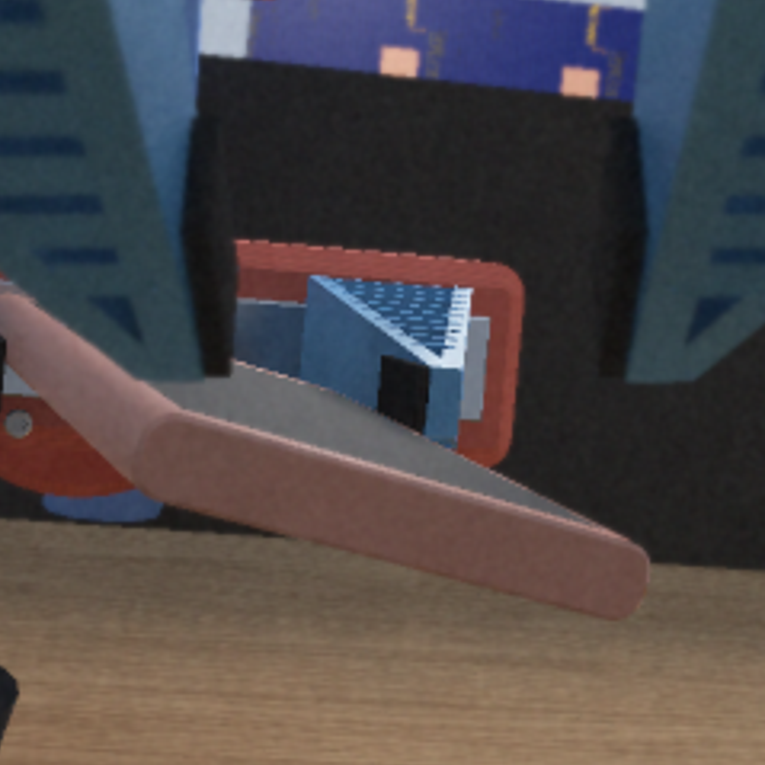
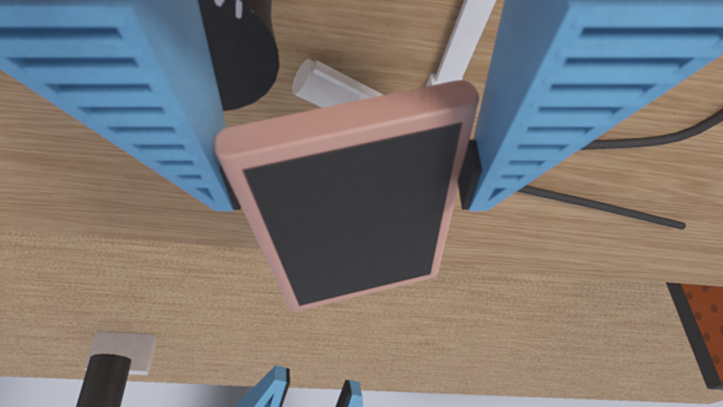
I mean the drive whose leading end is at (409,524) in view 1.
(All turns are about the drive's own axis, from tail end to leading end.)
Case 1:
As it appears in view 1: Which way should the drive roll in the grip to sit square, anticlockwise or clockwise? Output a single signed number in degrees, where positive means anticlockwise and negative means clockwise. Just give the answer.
13
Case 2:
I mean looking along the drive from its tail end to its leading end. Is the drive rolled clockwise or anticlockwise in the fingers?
Anticlockwise
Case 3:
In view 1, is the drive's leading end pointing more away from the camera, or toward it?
Toward
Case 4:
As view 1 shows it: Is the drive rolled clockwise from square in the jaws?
Yes
